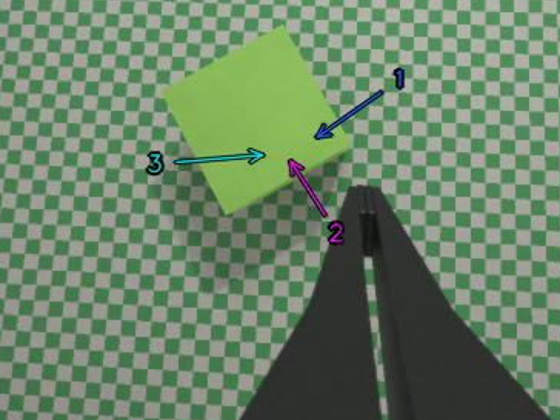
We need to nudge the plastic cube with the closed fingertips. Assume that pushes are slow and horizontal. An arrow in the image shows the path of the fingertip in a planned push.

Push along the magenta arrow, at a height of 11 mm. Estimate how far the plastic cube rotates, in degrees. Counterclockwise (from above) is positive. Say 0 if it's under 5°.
0
